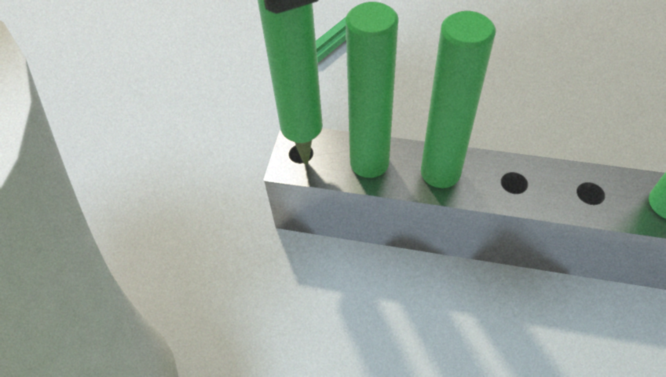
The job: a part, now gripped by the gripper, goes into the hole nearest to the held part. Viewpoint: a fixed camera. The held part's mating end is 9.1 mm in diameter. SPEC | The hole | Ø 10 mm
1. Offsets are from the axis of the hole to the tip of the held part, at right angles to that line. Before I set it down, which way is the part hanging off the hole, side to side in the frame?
Right
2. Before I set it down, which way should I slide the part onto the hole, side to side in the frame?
Left
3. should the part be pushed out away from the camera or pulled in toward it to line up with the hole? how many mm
pushed out away from the camera, 5 mm
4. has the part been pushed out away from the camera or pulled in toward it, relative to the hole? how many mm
pulled in toward the camera, 5 mm
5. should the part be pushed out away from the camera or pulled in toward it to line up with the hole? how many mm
pushed out away from the camera, 5 mm
